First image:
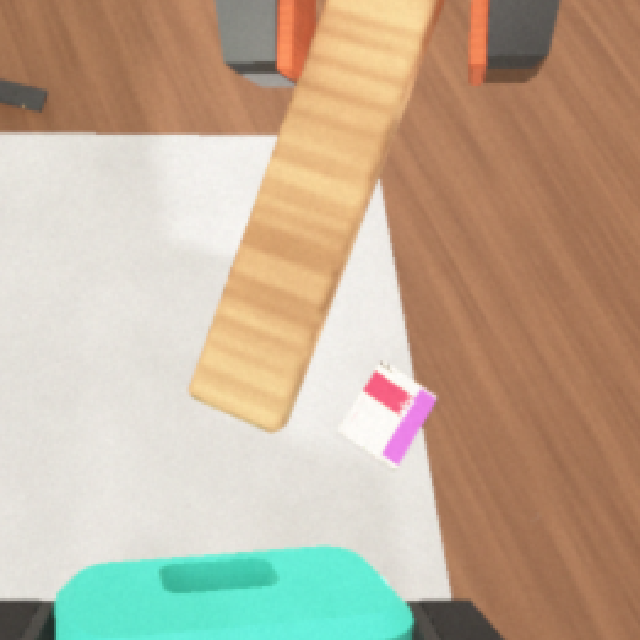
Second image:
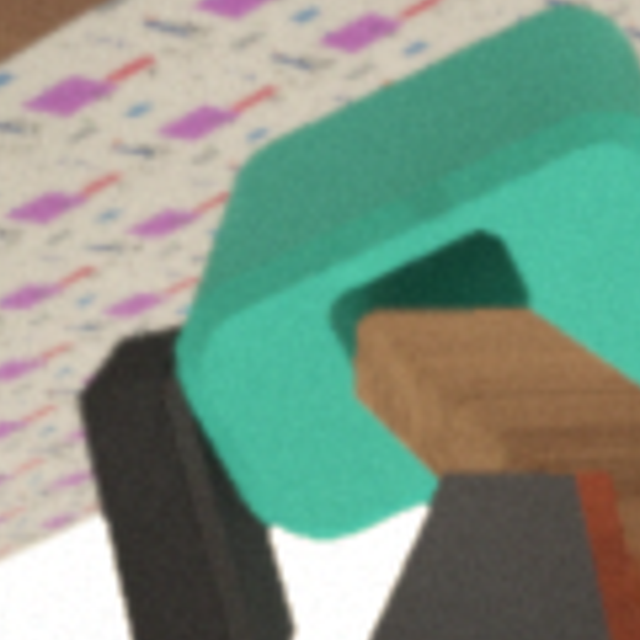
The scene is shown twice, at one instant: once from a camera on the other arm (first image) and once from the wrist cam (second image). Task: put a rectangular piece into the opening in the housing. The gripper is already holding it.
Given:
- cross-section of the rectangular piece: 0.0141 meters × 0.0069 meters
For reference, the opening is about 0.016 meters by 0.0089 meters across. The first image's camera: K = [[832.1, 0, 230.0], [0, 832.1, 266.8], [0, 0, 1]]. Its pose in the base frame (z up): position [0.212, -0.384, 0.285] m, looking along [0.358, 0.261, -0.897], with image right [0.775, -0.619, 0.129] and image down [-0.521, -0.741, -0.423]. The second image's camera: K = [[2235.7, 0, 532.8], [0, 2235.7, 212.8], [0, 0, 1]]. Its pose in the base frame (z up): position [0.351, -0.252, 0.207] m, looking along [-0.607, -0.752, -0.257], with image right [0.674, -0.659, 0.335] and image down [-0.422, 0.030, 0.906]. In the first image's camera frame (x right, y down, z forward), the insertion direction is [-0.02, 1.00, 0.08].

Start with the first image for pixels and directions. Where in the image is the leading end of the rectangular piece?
[236, 412]

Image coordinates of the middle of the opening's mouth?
[218, 575]

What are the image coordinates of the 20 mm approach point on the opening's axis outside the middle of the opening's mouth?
[221, 432]

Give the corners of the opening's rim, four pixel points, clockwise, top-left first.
[156, 565], [266, 556], [283, 584], [165, 595]

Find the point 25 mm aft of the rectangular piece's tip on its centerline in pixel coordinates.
[297, 244]

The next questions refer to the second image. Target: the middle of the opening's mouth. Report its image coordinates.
[429, 308]

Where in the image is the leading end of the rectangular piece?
[445, 354]

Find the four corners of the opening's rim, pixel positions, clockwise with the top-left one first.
[318, 304], [493, 220], [540, 313], [367, 395]

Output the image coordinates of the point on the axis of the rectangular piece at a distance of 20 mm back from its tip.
[543, 435]

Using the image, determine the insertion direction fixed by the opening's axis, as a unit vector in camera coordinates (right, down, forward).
[-0.04, -0.26, 0.96]

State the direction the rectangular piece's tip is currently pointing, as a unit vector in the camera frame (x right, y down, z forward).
[-0.35, -0.21, 0.91]

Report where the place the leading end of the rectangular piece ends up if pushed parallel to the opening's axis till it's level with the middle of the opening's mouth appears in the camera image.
[444, 267]

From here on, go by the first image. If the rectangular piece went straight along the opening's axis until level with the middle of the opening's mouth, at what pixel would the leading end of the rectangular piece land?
[233, 565]

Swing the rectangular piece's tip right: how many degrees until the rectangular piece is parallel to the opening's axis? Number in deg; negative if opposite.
18

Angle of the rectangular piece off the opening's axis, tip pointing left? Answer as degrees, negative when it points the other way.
18

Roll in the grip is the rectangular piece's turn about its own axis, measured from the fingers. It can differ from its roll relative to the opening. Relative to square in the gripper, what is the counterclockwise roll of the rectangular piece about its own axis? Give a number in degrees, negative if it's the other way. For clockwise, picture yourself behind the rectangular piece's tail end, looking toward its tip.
-2

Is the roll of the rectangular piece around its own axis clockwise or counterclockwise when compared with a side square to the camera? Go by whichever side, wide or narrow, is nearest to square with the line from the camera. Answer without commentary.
Clockwise

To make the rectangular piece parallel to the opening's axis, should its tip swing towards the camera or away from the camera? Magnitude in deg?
Towards, 2°

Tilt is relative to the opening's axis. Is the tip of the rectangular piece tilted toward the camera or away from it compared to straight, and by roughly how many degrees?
Away from the camera, 2°

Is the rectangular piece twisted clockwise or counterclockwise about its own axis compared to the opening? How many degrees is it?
Clockwise, 31°

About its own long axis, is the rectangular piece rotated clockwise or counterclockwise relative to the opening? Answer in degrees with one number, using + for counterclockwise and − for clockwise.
-31

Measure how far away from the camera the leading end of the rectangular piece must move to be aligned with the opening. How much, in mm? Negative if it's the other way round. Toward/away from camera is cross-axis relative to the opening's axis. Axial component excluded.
-3.2

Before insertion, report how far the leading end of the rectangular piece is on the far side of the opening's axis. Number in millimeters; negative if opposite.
3.2

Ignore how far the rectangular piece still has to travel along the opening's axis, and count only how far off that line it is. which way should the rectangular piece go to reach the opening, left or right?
left

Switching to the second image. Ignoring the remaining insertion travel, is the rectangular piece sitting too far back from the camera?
No.

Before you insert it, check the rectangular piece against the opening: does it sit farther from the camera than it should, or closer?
Closer
